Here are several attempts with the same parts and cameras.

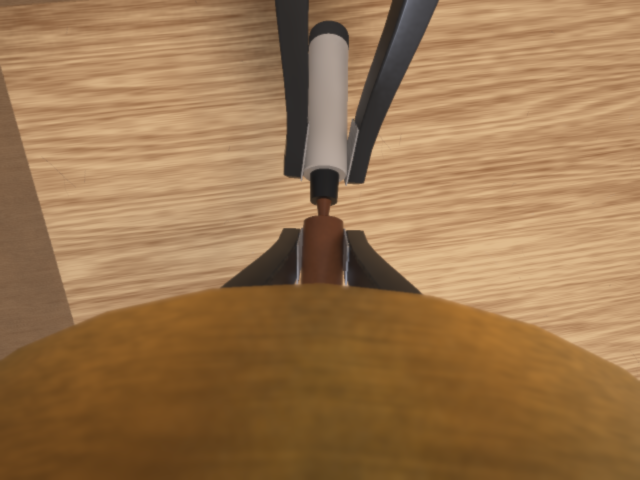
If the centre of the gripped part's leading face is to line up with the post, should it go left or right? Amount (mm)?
0.1 mm left
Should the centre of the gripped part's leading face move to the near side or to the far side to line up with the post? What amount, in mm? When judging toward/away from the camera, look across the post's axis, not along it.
0.1 mm to the far side
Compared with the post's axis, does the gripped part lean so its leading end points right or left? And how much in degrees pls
0 deg

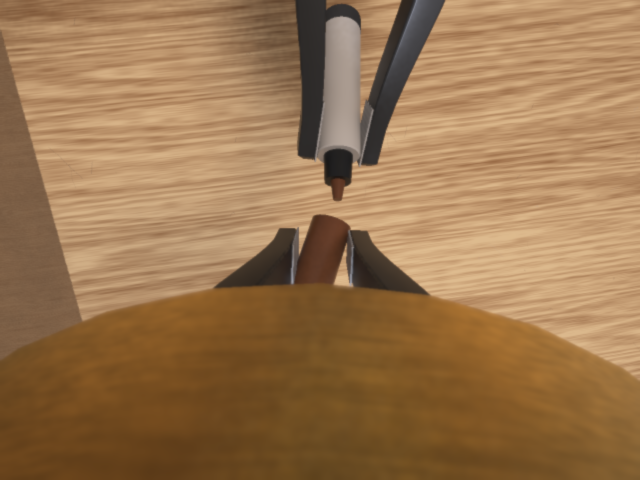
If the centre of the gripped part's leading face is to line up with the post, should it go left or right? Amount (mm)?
2.3 mm right
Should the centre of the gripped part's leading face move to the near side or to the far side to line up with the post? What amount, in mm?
1.5 mm to the near side
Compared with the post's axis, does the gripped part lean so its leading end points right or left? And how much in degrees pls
16 deg right

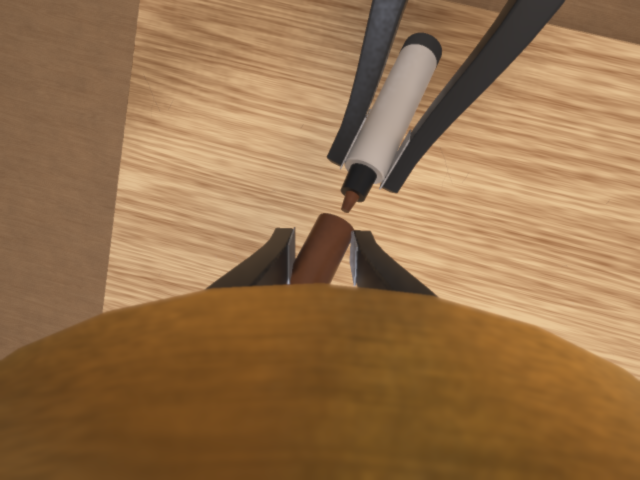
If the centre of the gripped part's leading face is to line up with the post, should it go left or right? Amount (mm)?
0.6 mm right
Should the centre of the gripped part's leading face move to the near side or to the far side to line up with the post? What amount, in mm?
2.4 mm to the far side
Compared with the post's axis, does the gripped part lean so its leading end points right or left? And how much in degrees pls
1 deg right

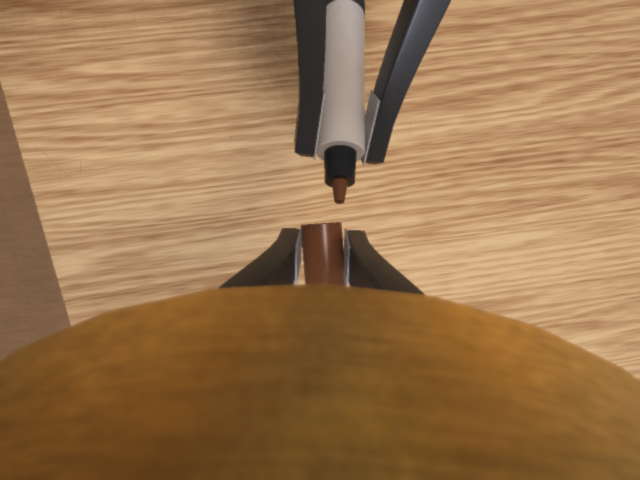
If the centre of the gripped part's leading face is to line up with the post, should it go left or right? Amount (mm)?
7.2 mm right
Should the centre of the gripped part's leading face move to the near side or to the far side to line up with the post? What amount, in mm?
13.8 mm to the near side
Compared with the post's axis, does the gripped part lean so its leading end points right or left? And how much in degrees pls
6 deg left

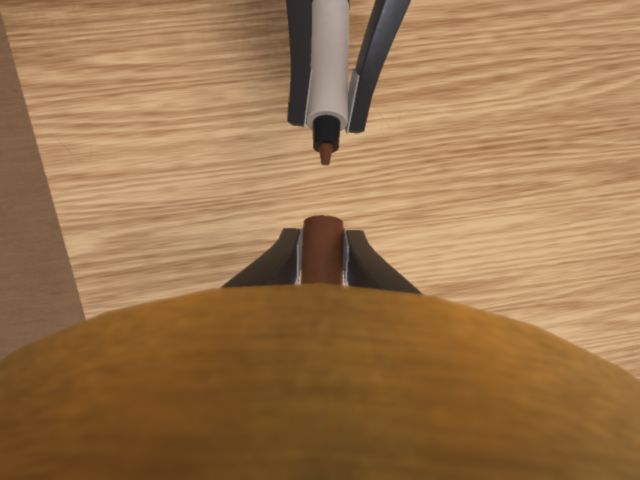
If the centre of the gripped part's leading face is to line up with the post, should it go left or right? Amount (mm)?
0.0 mm
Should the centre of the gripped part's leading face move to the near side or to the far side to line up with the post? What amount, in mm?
0.0 mm
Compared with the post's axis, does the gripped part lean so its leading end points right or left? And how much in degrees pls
0 deg

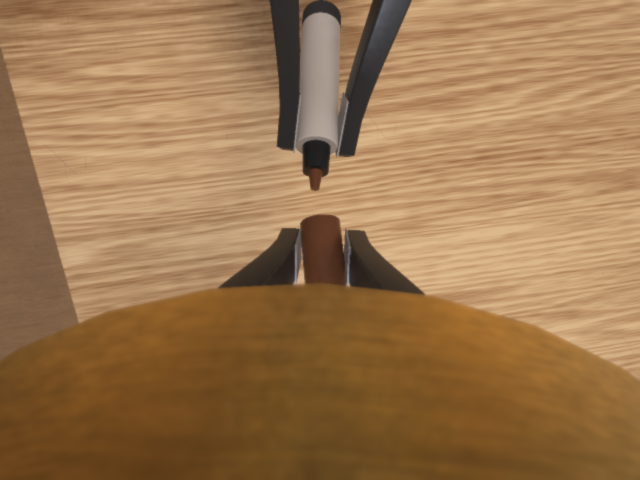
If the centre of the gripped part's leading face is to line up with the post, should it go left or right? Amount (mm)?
2.8 mm left
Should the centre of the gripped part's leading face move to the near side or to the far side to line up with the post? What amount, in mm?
1.8 mm to the far side
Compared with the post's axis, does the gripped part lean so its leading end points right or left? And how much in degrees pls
7 deg left

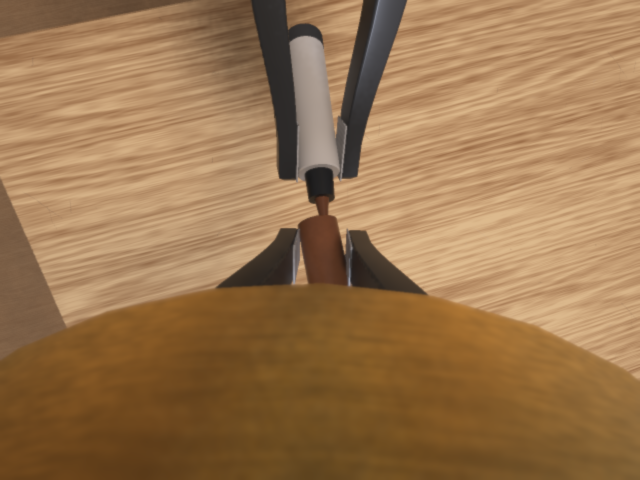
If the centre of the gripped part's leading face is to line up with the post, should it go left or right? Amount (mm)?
3.1 mm right
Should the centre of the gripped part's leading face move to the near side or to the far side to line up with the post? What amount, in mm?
4.1 mm to the far side
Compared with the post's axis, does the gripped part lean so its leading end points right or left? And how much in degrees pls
5 deg left

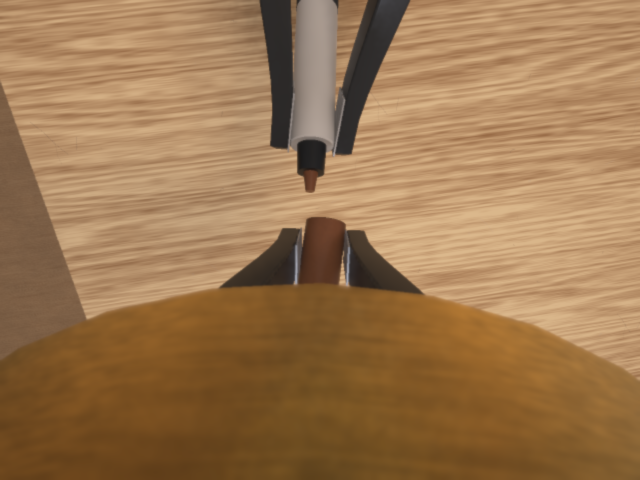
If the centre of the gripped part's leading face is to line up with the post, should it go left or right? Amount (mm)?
7.4 mm left
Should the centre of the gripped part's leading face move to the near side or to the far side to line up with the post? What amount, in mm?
0.4 mm to the near side
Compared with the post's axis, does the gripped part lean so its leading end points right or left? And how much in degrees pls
5 deg right
